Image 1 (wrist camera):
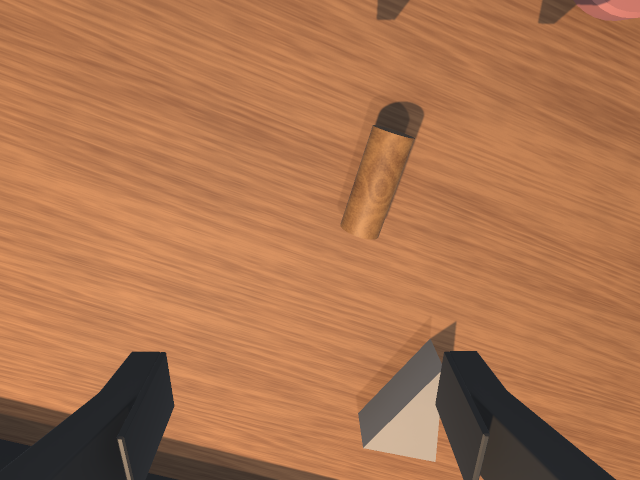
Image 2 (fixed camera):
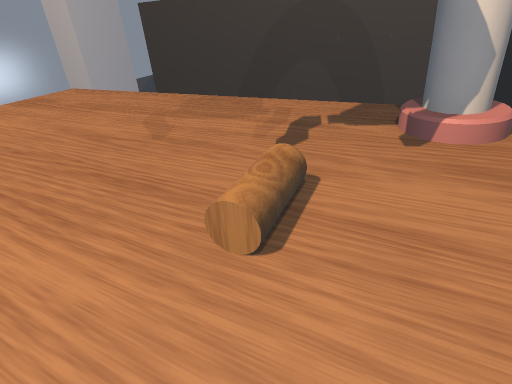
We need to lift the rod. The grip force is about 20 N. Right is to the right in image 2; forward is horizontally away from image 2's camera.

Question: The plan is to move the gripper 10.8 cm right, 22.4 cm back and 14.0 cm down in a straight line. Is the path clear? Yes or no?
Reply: Yes
